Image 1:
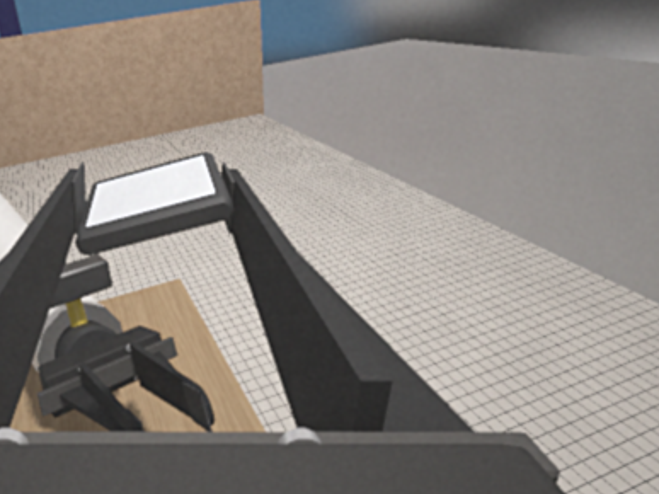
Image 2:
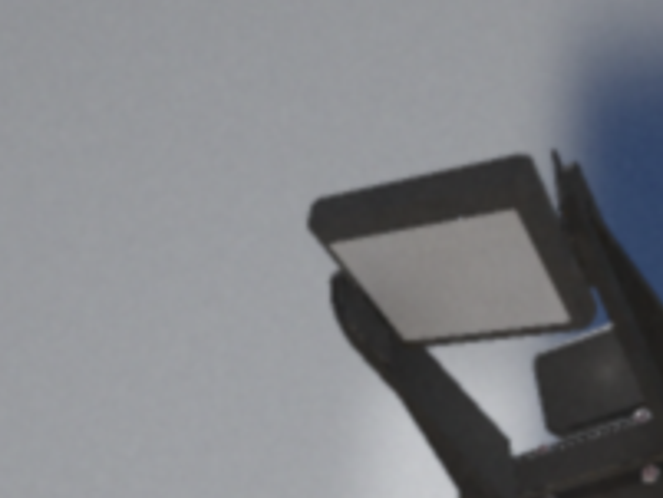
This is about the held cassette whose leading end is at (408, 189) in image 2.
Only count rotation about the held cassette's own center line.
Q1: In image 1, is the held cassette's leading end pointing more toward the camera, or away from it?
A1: away
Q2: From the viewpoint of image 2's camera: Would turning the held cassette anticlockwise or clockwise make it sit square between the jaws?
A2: anticlockwise
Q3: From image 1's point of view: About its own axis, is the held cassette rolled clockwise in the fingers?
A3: no
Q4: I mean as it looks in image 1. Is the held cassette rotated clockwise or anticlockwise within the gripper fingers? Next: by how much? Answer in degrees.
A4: 16° anticlockwise
